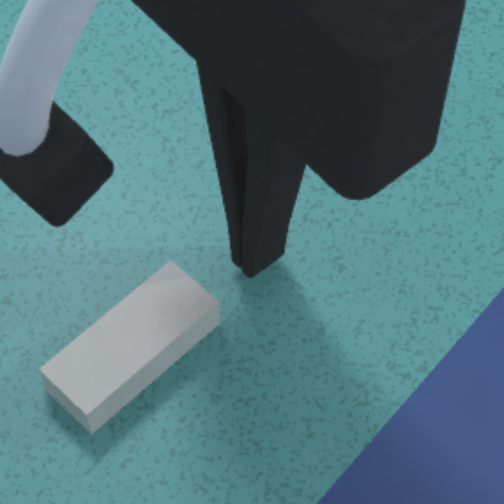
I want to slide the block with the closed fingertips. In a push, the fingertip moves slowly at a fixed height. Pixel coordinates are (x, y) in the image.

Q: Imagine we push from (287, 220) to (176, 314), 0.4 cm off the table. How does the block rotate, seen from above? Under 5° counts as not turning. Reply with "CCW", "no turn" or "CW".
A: no turn
